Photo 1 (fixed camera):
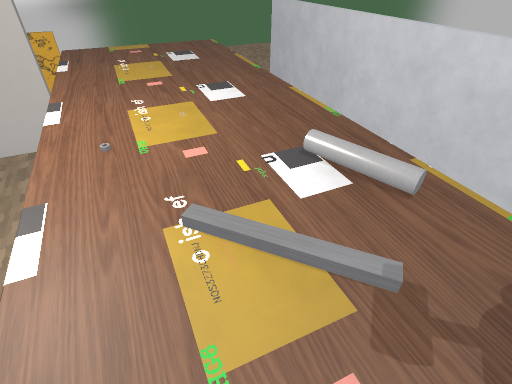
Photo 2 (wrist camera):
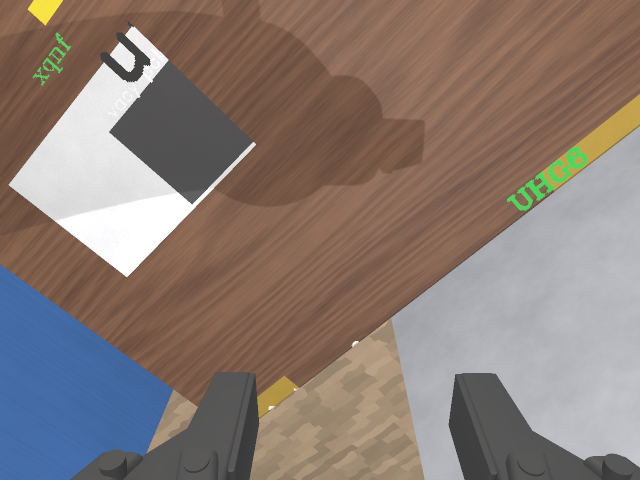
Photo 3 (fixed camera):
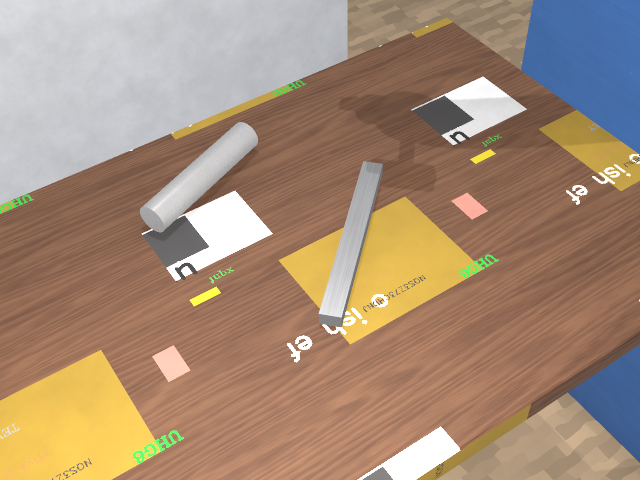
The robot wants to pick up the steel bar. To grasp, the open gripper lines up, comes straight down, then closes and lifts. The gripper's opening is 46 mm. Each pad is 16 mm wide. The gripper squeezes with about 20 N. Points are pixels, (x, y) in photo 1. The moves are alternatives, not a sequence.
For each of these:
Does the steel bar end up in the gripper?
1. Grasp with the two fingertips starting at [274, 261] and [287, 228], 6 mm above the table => Yes
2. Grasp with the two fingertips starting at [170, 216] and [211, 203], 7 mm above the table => No
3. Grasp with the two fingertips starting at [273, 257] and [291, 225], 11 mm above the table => Yes
